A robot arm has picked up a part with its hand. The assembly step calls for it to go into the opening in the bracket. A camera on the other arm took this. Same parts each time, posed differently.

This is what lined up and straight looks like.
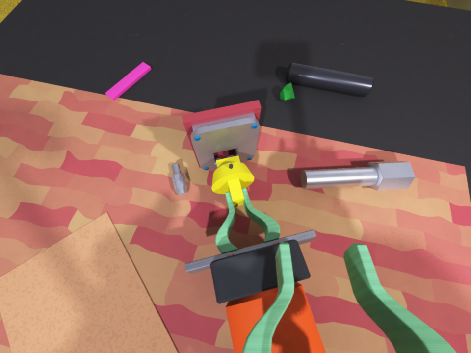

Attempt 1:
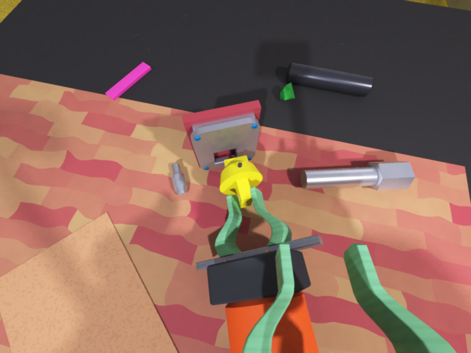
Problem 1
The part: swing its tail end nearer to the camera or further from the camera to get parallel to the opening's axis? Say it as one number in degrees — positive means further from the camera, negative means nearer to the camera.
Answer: 2

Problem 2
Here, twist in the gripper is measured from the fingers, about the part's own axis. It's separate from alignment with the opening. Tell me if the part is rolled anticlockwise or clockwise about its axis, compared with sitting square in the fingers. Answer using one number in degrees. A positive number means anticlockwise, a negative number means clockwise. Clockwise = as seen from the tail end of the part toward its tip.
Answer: -28

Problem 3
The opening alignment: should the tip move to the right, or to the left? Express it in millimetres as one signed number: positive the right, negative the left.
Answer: -7

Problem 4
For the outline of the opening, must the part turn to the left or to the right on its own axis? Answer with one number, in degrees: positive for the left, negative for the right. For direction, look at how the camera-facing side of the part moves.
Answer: 1
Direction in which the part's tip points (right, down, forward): [-0.25, -0.89, 0.38]
